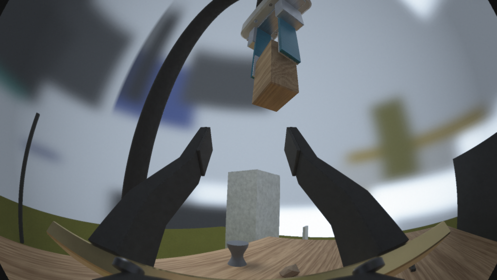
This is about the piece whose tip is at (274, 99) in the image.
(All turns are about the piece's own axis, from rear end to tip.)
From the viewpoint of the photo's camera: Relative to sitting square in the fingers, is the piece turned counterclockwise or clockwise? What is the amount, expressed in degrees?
10° counterclockwise
